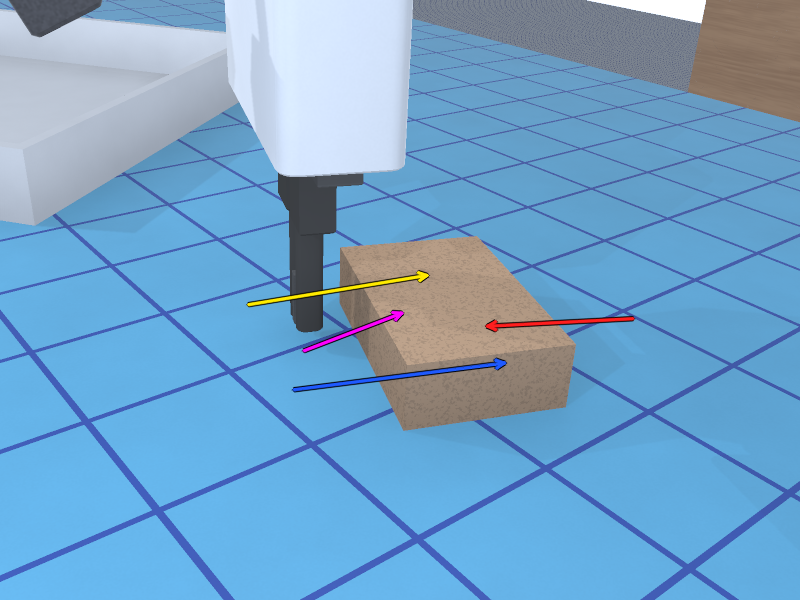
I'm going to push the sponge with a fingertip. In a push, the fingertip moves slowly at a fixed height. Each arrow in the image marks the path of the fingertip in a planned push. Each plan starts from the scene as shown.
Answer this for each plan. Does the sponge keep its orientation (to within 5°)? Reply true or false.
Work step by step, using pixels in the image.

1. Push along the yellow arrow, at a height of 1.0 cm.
Center of mass: (444, 321)
Path: (248, 304) to (426, 275)
Looking along the push, its line passes 4.4 cm left of the center of mass.
Pushing on the left turns it clockwise.
Answer: false

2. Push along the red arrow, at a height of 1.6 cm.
Center of mass: (444, 321)
Path: (632, 318) to (487, 326)
Looking along the push, its line passes 1.0 cm left of the center of mass.
Pushing on the left turns it clockwise.
Answer: false
